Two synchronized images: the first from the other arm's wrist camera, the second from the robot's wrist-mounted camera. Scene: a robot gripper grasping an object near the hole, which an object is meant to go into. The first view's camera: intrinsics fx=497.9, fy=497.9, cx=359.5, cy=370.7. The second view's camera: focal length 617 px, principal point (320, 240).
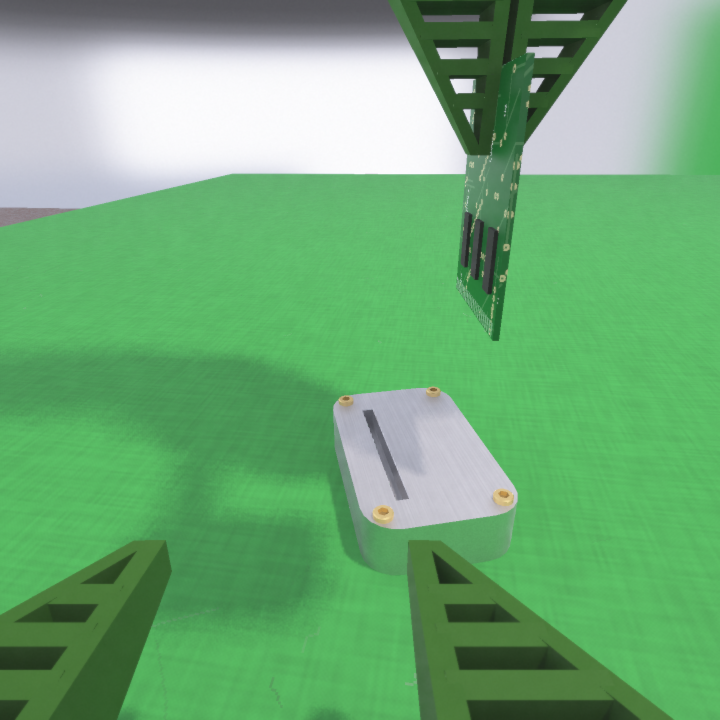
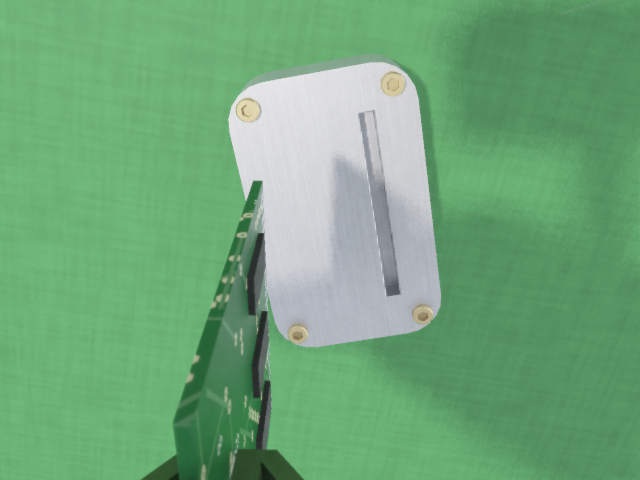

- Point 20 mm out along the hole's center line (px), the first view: (383, 393)
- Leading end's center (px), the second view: (263, 303)
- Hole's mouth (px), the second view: (380, 209)
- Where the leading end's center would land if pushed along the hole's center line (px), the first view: (461, 444)
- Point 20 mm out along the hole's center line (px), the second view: (389, 241)
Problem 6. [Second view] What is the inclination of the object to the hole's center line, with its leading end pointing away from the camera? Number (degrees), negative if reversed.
-2
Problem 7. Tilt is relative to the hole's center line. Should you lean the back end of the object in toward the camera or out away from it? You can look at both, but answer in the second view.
toward
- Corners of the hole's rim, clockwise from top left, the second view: (358, 113), (374, 111), (400, 295), (386, 297)
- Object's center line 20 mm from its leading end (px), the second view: (251, 370)
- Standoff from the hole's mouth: 45.5 mm
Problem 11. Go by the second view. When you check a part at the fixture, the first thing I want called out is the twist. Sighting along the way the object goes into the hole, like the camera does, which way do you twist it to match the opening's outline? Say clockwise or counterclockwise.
counterclockwise
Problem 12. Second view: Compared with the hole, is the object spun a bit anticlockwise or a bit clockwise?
clockwise
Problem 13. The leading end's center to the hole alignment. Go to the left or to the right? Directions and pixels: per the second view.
Right
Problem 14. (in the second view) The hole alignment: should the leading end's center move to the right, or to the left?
Right
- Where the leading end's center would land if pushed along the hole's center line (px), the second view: (278, 214)
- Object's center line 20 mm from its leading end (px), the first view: (481, 238)
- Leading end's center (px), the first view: (474, 310)
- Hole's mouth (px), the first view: (382, 448)
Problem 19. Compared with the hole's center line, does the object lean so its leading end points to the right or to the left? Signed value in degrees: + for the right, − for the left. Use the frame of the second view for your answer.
1
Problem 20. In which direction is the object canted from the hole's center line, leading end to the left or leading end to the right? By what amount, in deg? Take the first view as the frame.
0°
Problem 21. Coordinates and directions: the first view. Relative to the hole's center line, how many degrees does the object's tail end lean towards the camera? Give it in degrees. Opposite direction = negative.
-2
